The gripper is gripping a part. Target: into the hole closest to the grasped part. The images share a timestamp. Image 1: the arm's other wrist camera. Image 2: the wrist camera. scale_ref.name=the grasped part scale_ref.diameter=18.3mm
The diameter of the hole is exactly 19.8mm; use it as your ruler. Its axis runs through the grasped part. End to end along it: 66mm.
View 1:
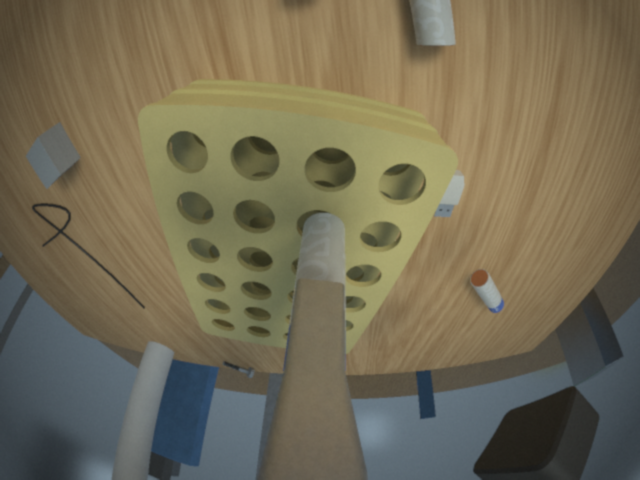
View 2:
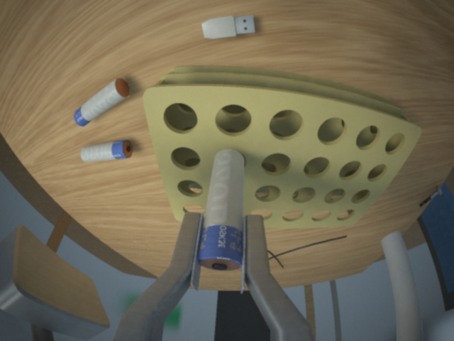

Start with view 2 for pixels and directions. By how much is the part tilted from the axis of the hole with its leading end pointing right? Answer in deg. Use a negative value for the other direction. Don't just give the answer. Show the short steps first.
Leading end at [229, 160]
50 mm back along its center line: [222, 233]
If it were straight, that would be at [223, 233]
The difference has a component of 1.1 px left
At about 2.24 px/mm, that's 1.1 / 2.24 = 0.5 mm
Its back end leans asin(0.5 / 50) = 1° that way, so its leading end points right
Final answer: 1
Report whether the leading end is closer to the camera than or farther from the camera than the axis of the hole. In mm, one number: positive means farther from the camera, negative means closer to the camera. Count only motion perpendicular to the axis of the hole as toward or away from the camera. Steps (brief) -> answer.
View 2: leading end at [229, 160], hole at [230, 162]
View 1: leading end at [324, 228], hole at [318, 227]
Let g be the gap along the axis, d the offset away from view 2's camera, and s the offset to the right in view 2
s ≈ -1.1 mm
In view 2 it looks -1.1 mm out along the axis: 0.66 g + 0.75 d + 0.01 s = -1.1
In view 1 it looks 2.7 mm across the axis (right is positive): -1.0 d - 0.09 s = 2.7
Solving: g = 1.3 mm, d = -2.6 mm
Final answer: -2.6
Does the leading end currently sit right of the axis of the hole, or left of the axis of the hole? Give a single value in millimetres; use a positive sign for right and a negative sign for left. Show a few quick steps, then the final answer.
Leading end at [229, 160], hole at [230, 162]
Gap along the axis ≈ 1.4 mm
Pushed straight in, it lands at [229, 158]
Its miss has a component of 1.8 px left
Scale that way ≈ 1.59 px/mm
Offset = 1.8 / 1.59 = 1.1 mm
Final answer: -1.1
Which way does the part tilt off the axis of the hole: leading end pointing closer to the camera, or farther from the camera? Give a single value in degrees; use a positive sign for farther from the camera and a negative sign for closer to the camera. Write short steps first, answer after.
If it were straight, the part would be seen about 41° from end-on
It's seen about 41° from end-on
Its back end leans 41 - 41 = 0°
Final answer: 0
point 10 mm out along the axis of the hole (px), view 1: [316, 243]
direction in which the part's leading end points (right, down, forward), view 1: [0.06, -0.69, 0.73]
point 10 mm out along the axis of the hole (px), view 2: [230, 173]
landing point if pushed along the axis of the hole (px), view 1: [324, 226]
